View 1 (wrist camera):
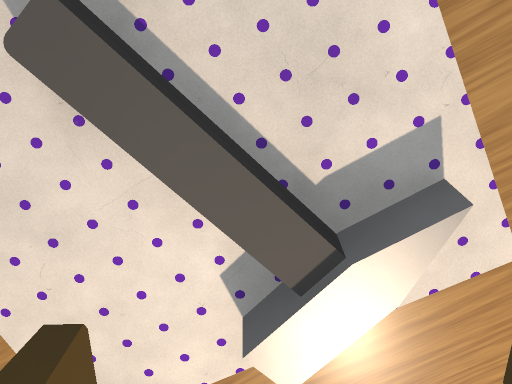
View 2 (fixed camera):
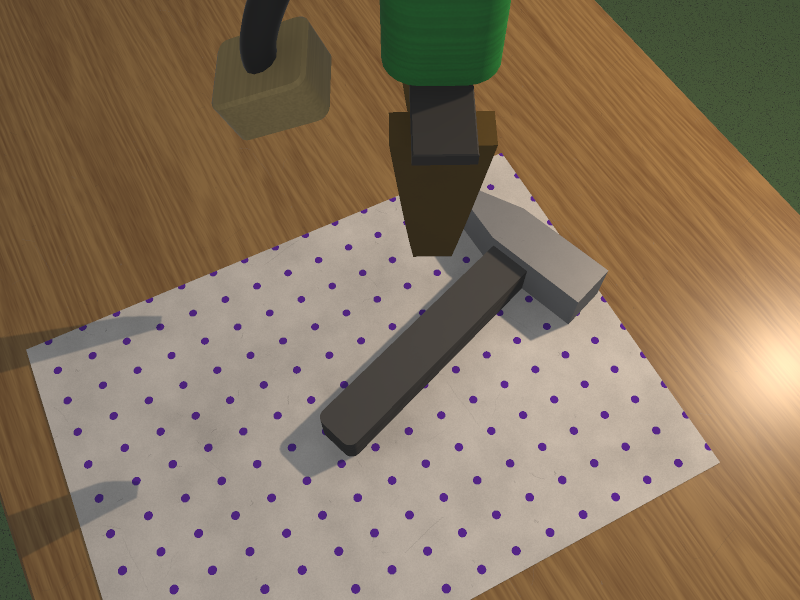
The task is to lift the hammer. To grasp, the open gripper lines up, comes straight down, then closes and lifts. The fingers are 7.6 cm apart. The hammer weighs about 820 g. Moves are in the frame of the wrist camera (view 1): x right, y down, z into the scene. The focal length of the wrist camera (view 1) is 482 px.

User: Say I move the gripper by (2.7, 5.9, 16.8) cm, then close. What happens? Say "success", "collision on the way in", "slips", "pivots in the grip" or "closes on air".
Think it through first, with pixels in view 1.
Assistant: Open fingertips: (252, 361) and (395, 358)
Their height above the table: 1.0 cm
Way in: clear.
The fingers overlap it by 2.2 cm from their tips.
They meet a corner or a slope.
That's too steep for friction to hold.
Answer: slips
